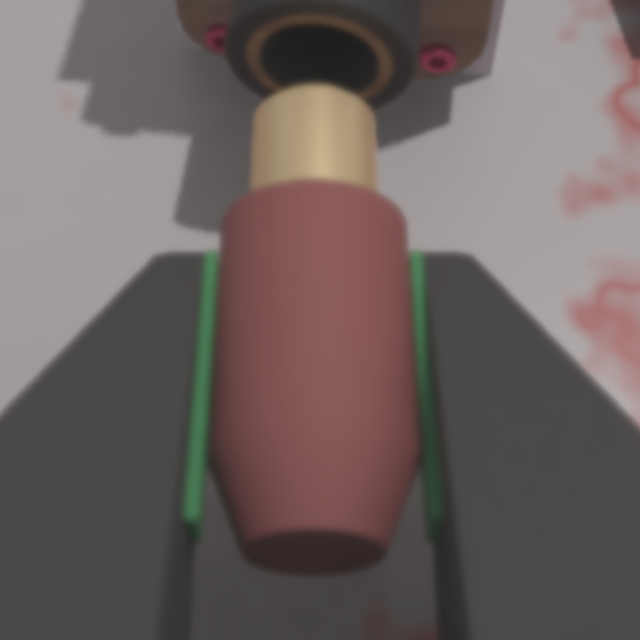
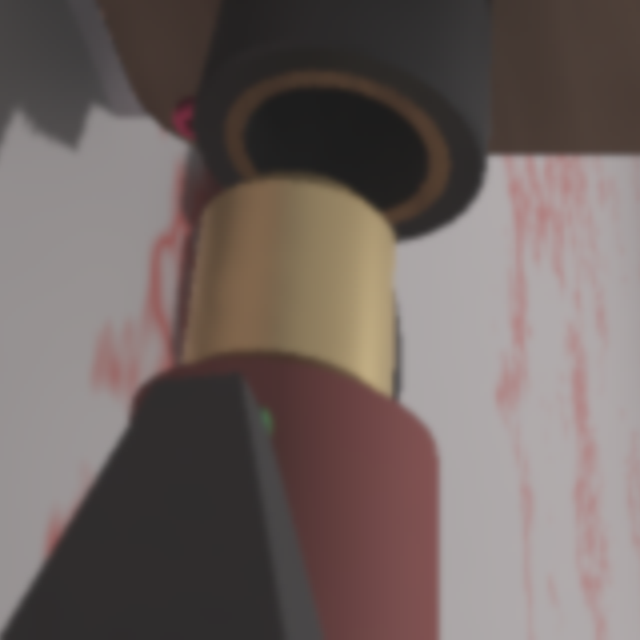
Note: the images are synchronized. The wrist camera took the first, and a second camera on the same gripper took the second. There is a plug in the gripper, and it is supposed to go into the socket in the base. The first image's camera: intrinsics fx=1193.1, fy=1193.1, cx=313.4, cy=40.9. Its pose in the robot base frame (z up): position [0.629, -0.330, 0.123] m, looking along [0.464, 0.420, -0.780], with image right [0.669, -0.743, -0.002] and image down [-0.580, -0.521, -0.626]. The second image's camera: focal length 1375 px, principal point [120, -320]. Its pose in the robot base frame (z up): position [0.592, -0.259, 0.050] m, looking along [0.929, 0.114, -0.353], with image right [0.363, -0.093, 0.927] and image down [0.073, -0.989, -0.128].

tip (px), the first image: [313, 110]
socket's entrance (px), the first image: [319, 61]
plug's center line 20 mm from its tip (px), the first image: [313, 289]
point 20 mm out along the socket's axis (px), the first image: [293, 235]
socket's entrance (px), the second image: [335, 151]
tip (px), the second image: [299, 210]
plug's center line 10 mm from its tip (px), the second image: [287, 366]
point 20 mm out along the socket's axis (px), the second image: [292, 444]
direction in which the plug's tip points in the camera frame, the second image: [0.17, -0.60, 0.78]
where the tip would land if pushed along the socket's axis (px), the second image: [309, 151]
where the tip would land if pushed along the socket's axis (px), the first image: [319, 72]

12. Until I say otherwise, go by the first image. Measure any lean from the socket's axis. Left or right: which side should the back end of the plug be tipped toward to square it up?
Left

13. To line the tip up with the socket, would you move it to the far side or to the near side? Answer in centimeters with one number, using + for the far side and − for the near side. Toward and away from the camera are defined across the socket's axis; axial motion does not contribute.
-0.18

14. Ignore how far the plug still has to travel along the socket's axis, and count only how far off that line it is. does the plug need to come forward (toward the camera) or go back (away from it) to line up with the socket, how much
forward, 1.8 mm

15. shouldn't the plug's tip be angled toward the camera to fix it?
yes

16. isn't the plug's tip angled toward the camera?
no

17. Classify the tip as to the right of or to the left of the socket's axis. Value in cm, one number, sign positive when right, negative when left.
0.02
